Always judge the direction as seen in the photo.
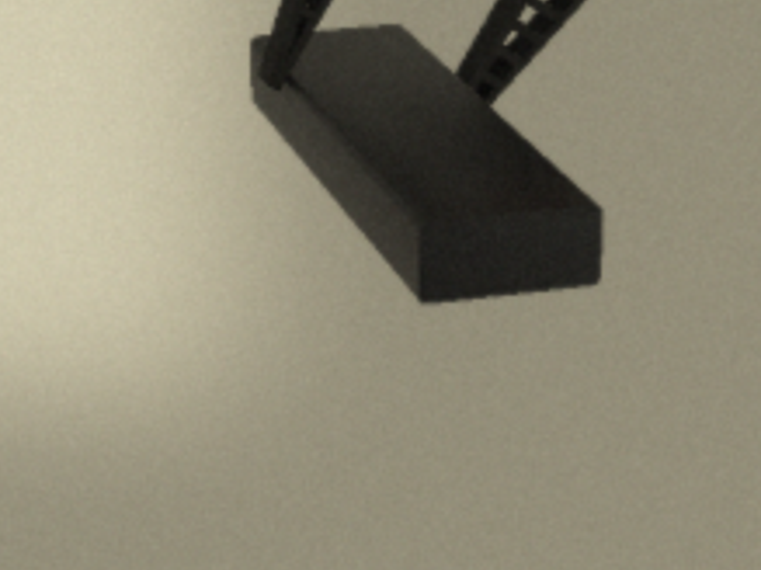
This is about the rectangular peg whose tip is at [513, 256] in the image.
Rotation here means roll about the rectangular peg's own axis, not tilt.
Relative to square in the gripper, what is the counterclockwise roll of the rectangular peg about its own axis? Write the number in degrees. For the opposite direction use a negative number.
+32
